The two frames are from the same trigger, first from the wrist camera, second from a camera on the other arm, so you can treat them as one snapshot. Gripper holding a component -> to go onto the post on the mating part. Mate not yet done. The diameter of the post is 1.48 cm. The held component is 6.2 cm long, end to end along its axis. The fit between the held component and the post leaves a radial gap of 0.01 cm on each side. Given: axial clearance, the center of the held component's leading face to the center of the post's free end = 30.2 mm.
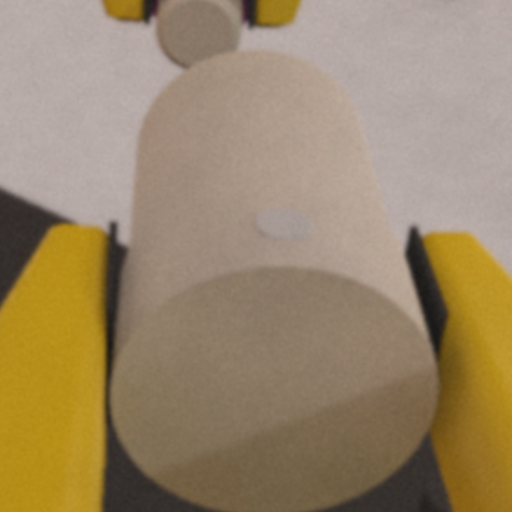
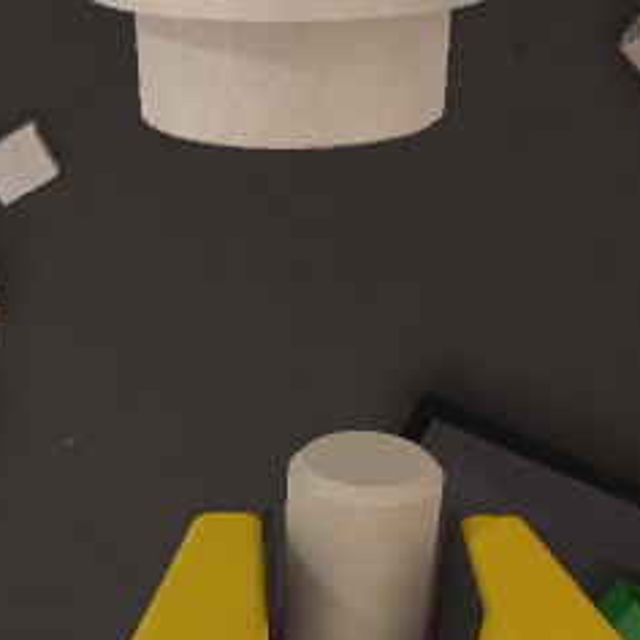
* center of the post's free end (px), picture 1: (198, 33)
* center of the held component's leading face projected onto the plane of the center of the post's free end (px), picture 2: (278, 448)
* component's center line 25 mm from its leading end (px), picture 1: (255, 215)
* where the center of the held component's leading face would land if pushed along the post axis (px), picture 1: (246, 46)
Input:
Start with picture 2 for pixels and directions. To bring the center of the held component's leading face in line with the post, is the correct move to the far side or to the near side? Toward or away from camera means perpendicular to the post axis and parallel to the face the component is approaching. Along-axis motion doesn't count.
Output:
near side
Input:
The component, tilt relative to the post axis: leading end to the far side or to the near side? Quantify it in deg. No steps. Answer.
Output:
1° to the far side
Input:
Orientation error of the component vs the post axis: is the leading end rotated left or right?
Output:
right
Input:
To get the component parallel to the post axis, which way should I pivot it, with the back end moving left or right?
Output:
right
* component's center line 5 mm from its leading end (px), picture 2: (292, 44)
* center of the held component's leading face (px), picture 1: (247, 128)
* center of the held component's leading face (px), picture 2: (291, 111)
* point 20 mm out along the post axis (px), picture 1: (193, 84)
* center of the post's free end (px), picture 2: (366, 458)
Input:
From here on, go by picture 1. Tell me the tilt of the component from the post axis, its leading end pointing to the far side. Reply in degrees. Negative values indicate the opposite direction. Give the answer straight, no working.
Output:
1
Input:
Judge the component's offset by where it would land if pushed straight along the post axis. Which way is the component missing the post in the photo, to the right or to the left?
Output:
It's missing it to the right.
